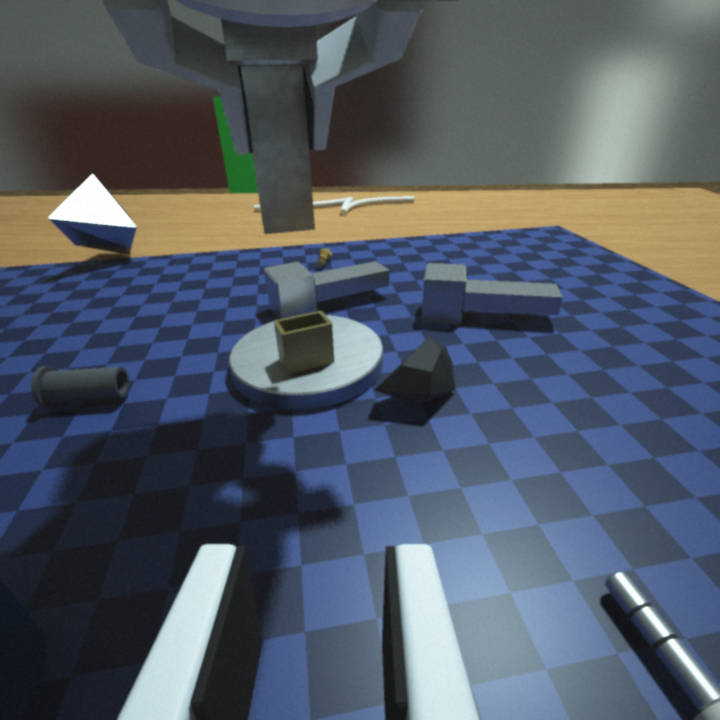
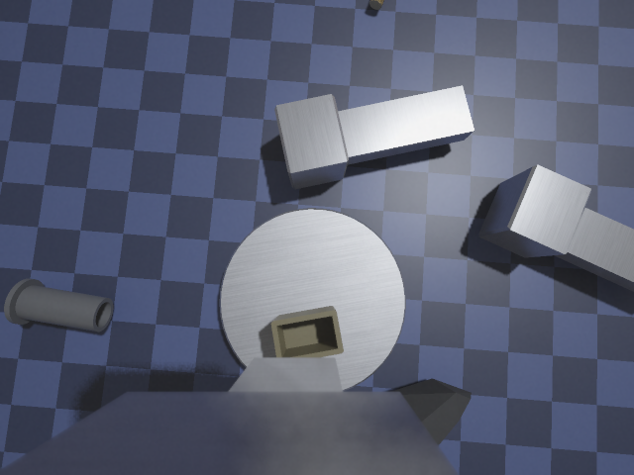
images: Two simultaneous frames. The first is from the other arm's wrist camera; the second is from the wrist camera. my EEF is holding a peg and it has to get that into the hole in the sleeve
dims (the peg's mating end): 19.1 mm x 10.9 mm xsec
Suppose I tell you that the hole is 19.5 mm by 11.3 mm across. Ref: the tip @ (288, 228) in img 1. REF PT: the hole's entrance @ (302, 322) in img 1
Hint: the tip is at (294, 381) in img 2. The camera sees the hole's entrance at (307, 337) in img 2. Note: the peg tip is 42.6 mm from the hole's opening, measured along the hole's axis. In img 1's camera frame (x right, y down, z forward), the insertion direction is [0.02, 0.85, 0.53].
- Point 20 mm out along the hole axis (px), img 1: (298, 279)
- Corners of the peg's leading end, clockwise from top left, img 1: (262, 226), (310, 222), (315, 229), (264, 234)
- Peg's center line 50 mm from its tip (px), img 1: (271, 73)
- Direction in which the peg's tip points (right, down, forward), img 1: [0.02, 0.85, 0.53]
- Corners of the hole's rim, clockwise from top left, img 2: (276, 325), (332, 315), (338, 348), (282, 358)
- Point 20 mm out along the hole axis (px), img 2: (305, 348)
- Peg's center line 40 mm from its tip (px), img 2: (276, 469)
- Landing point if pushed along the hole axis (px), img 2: (301, 347)
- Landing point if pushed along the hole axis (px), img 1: (299, 326)
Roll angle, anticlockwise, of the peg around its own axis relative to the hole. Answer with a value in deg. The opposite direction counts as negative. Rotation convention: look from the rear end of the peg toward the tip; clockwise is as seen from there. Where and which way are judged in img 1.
-10
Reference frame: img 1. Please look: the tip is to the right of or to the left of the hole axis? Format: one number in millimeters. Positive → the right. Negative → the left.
-1.6
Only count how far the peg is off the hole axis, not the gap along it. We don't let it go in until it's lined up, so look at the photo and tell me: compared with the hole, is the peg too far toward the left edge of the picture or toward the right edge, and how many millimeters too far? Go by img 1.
Toward the left edge, 1.6 mm
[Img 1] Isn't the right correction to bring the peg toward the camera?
No
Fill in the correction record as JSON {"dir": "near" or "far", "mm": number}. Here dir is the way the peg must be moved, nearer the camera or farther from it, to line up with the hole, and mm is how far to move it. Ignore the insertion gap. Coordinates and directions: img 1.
{"dir": "far", "mm": 3.5}
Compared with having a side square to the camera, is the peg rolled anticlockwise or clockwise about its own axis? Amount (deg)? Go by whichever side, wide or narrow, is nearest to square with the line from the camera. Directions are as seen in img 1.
Anticlockwise, 4 deg
